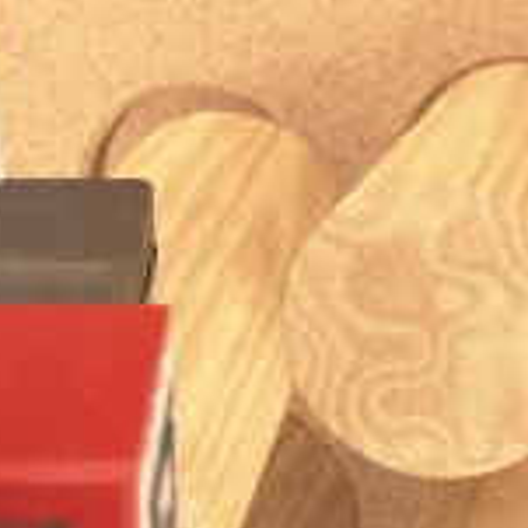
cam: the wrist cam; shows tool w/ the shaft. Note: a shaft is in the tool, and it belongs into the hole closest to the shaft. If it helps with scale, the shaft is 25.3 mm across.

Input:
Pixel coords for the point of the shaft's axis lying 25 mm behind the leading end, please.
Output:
(178, 309)

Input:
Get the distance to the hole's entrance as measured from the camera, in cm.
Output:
20.6 cm

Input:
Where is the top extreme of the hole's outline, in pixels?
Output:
(194, 91)

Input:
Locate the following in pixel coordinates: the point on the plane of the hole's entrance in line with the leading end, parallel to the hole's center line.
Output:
(246, 211)

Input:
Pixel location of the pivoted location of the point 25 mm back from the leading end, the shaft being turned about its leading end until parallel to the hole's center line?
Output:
(145, 301)

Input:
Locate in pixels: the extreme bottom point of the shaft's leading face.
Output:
(228, 341)

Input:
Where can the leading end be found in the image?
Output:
(226, 228)

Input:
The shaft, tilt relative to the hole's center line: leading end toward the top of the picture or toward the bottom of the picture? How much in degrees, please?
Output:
Up, 1°

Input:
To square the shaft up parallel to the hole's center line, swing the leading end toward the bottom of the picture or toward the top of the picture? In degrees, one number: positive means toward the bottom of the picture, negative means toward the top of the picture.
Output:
+1

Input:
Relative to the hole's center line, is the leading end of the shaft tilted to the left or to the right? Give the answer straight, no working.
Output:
Left

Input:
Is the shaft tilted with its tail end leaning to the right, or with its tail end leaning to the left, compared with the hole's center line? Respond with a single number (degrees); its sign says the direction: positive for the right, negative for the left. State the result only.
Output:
+7

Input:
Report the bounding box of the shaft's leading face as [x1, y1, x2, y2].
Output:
[109, 111, 346, 341]

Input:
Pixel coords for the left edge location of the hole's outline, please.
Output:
(85, 199)

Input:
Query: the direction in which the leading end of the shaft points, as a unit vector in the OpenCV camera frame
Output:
[0.14, -0.33, 0.93]
